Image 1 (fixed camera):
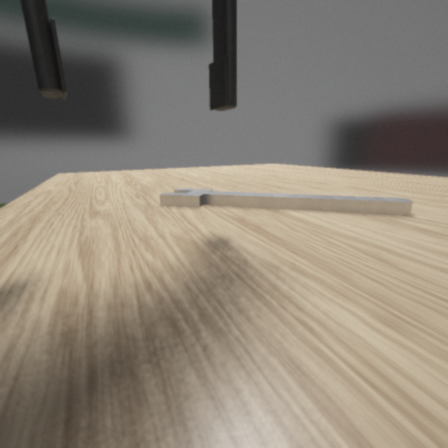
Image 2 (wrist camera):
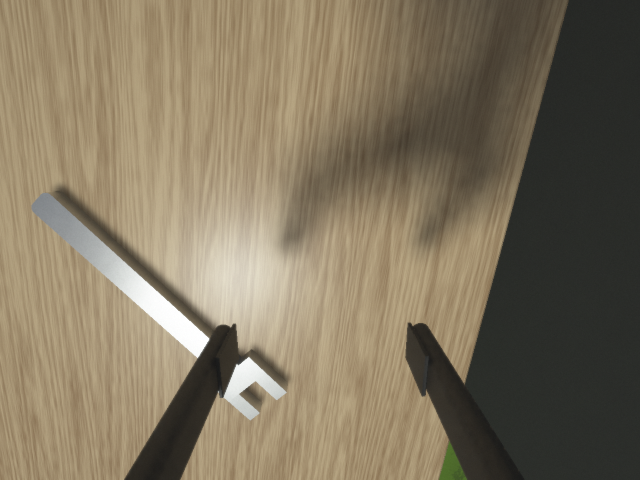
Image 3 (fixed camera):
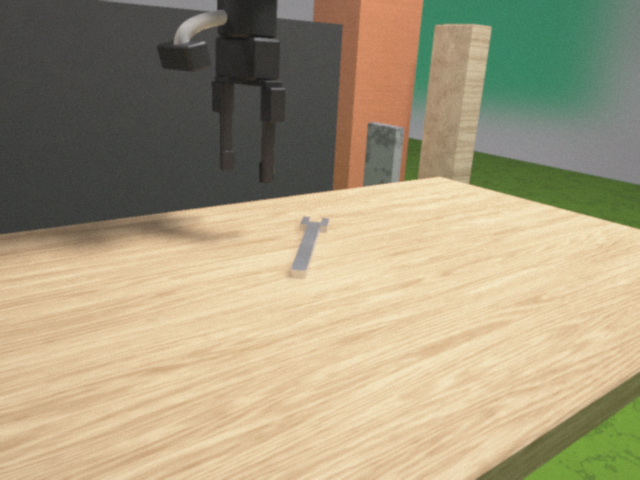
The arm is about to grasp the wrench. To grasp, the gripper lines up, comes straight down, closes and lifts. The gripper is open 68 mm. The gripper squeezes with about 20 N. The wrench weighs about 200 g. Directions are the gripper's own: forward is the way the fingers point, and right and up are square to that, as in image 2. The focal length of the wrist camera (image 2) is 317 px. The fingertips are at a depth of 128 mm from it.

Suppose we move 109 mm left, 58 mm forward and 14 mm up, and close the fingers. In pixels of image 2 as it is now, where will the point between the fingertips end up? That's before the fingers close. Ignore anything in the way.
(129, 262)

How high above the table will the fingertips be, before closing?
5 mm

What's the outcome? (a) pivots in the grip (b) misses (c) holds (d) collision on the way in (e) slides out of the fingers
c

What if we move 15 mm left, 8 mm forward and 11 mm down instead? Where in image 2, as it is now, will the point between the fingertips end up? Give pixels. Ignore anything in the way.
(287, 352)

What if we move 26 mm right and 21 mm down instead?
(385, 384)

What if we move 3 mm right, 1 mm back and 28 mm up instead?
(330, 275)
